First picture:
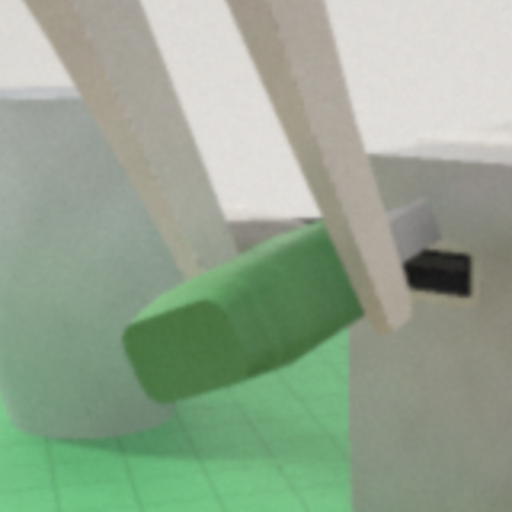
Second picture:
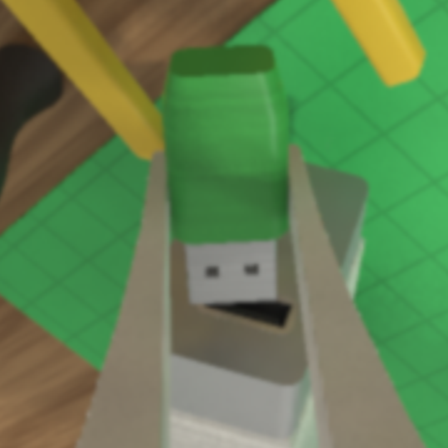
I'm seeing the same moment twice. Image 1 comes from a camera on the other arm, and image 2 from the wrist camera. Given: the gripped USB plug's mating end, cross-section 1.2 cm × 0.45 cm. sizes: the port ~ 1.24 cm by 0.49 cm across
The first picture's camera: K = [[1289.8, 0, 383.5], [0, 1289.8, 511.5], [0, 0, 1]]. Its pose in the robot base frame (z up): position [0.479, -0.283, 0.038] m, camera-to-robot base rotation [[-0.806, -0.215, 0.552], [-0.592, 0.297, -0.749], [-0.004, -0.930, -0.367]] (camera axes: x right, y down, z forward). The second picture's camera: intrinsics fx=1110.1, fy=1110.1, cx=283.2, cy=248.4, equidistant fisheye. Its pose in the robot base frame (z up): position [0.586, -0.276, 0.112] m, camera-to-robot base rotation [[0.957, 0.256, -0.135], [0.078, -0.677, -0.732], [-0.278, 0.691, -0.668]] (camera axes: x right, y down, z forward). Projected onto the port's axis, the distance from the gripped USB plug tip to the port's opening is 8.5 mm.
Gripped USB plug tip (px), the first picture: (389, 233)
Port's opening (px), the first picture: (426, 270)
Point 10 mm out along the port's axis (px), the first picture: (372, 285)
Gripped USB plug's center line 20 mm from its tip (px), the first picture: (287, 293)
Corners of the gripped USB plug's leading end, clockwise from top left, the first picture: (337, 229), (427, 196), (443, 238), (353, 268)
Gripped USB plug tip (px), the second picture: (232, 292)
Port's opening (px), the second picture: (248, 305)
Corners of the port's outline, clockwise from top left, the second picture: (213, 283), (293, 304), (284, 329), (203, 306)
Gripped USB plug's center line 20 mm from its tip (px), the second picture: (227, 172)
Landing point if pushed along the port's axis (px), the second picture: (230, 330)
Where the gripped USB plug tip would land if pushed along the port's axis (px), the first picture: (434, 223)

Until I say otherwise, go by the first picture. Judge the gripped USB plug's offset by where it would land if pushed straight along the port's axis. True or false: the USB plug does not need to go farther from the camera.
False

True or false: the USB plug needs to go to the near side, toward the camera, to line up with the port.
False

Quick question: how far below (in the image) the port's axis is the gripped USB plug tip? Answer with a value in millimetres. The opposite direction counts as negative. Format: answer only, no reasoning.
-5

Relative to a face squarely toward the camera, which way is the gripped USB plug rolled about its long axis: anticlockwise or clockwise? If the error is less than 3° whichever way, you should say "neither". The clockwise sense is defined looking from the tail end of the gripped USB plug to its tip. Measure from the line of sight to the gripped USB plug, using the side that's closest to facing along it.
Clockwise

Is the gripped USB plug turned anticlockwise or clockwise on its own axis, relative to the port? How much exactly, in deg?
20.3° anticlockwise

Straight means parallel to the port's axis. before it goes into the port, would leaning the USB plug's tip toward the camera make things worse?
no

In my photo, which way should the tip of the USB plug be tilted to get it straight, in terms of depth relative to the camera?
Toward the camera

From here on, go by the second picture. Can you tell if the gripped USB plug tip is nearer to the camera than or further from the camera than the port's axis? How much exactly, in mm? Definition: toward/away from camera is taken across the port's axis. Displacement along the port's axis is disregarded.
5 mm nearer

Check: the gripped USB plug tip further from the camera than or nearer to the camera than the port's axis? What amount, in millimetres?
5 mm nearer

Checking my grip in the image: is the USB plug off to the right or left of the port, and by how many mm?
Left, 2 mm

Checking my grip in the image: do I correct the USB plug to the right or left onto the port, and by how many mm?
Right, 2 mm
